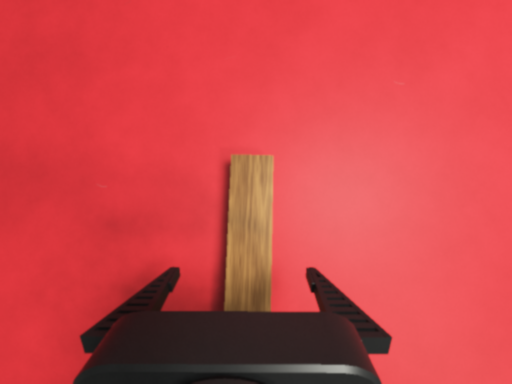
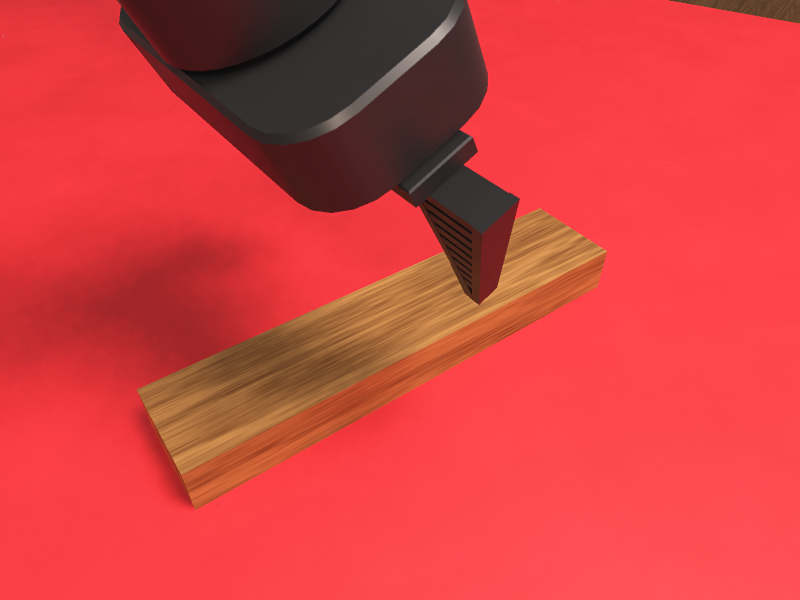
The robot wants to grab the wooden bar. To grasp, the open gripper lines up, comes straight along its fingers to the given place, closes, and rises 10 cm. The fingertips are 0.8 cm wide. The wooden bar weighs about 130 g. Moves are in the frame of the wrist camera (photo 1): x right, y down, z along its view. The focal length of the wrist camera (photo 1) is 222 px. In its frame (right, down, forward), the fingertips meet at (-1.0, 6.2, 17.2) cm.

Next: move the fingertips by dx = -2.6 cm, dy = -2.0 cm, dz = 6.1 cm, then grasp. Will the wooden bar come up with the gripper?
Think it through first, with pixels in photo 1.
Open fingertips: (175, 231) and (268, 231)
Their height above the table: 1.3 cm
Way in: a finger hits the wooden bar at (272, 241).
Answer: No

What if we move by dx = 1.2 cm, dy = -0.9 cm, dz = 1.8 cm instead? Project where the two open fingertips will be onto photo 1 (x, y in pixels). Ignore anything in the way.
(201, 253) and (315, 253)

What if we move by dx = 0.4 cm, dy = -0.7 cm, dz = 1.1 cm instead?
(189, 258) and (307, 258)

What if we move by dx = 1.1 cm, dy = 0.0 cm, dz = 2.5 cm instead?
(202, 261) and (312, 261)
